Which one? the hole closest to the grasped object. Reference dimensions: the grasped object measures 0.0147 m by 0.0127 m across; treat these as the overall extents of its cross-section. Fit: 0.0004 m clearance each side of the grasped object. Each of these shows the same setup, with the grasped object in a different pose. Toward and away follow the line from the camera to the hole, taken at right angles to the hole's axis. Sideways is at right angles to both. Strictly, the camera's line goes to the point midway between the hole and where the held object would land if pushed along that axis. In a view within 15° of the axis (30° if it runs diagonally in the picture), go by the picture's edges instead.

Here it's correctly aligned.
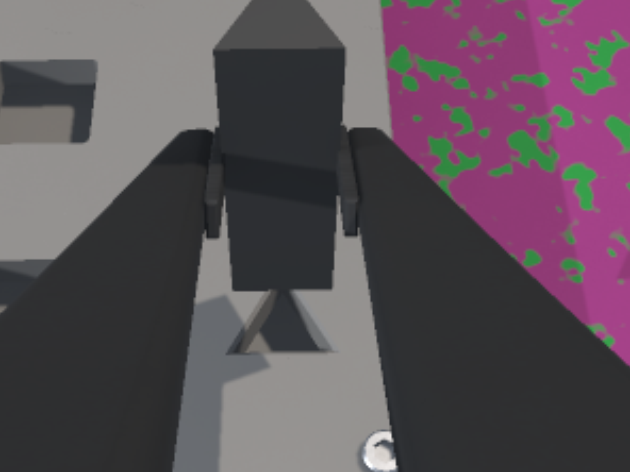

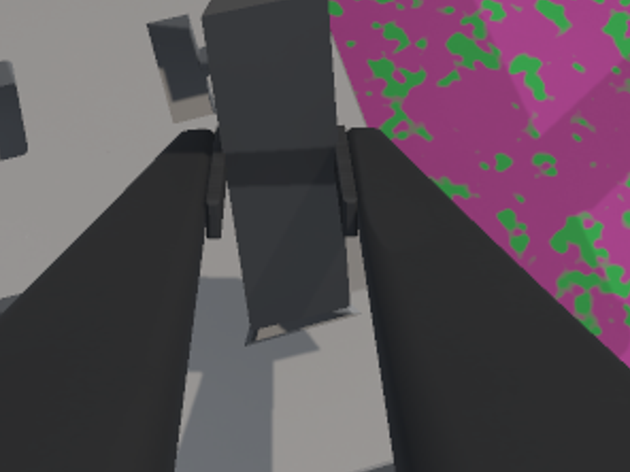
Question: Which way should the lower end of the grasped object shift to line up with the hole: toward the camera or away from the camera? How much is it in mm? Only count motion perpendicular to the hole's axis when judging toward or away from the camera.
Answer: Away, 3.1 mm

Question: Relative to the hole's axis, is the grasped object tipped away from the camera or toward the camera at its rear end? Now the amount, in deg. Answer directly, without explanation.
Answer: Away, 17°

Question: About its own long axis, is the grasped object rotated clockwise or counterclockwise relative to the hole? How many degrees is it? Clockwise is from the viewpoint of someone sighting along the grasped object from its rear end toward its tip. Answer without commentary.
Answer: Clockwise, 2°

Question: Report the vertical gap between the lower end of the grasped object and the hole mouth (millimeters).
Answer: 8.3 mm

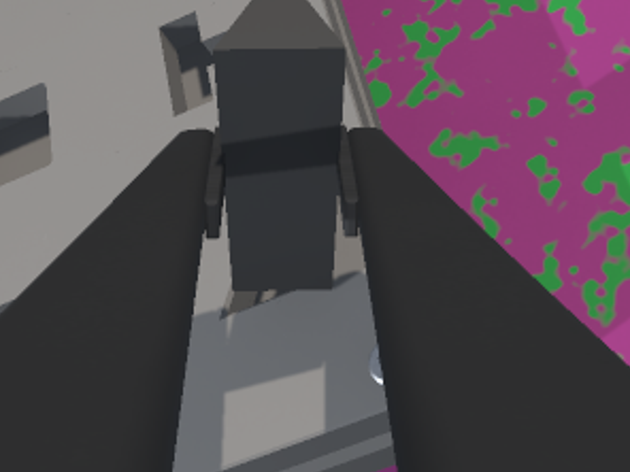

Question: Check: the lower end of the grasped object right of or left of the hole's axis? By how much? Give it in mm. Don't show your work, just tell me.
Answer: Right, 1.9 mm

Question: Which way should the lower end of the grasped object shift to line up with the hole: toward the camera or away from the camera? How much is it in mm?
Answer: Away, 3.2 mm

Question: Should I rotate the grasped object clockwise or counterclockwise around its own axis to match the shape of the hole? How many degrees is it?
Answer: Counterclockwise, 11°

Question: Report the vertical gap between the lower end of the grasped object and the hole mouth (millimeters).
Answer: 2.7 mm

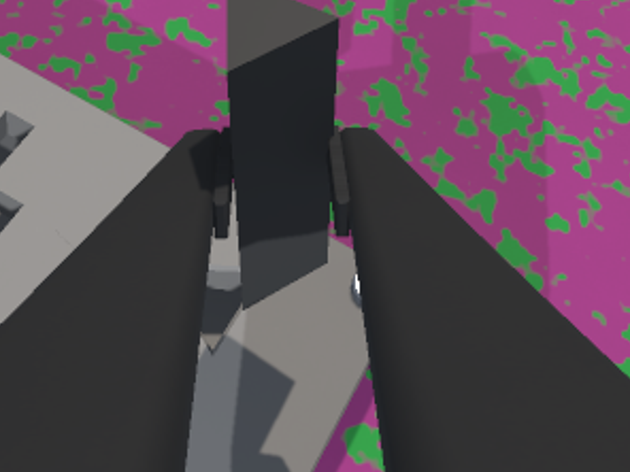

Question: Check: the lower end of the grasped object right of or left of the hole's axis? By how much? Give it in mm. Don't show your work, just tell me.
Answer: Right, 7.4 mm

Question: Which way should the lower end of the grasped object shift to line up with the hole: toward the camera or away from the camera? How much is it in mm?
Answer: Away, 2.2 mm

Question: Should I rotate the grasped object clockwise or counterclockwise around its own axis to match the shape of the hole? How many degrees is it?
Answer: Counterclockwise, 30°

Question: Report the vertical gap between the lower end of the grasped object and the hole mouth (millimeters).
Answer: 18.8 mm

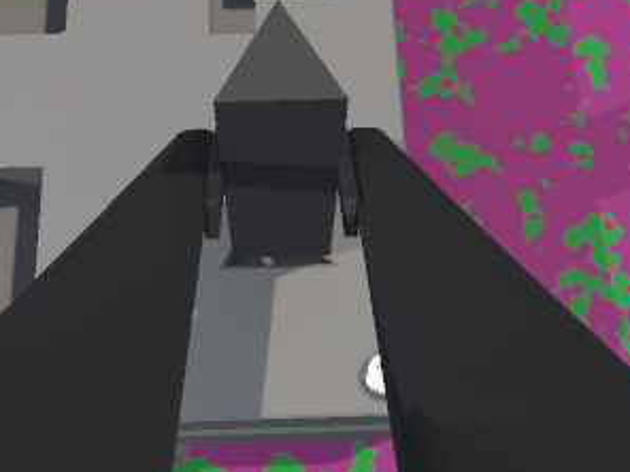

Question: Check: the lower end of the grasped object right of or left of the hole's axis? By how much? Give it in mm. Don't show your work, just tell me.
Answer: Right, 0.2 mm

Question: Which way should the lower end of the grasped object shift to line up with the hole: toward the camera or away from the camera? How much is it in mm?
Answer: Toward, 0.2 mm

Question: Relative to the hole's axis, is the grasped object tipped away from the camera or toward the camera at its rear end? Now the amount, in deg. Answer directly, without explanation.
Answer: 0°

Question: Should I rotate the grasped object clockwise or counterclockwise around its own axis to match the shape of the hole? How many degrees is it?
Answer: 0°

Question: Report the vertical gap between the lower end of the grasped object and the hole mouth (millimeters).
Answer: 1.1 mm
